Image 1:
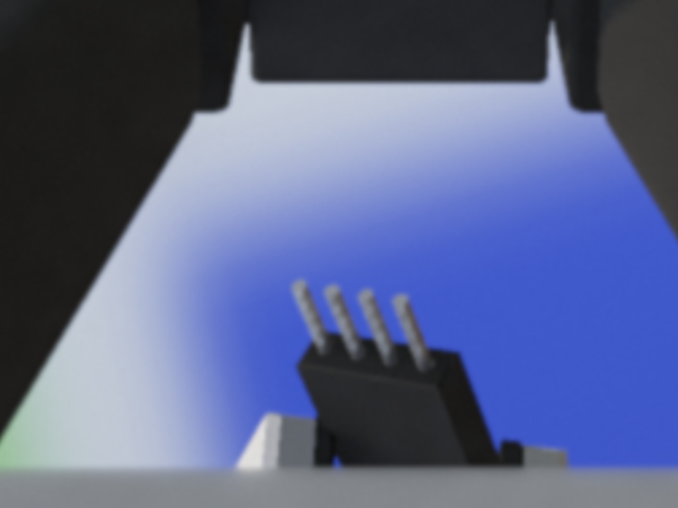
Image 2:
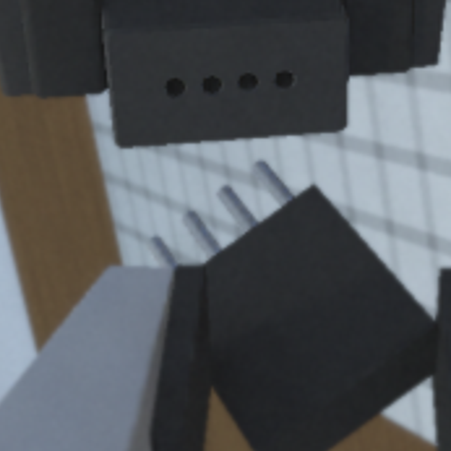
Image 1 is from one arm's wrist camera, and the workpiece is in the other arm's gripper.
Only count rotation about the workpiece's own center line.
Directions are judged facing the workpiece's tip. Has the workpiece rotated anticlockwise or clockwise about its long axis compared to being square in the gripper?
Clockwise
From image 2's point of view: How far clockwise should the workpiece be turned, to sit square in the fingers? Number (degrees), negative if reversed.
+26
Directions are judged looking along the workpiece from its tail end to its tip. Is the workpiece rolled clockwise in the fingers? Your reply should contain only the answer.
No
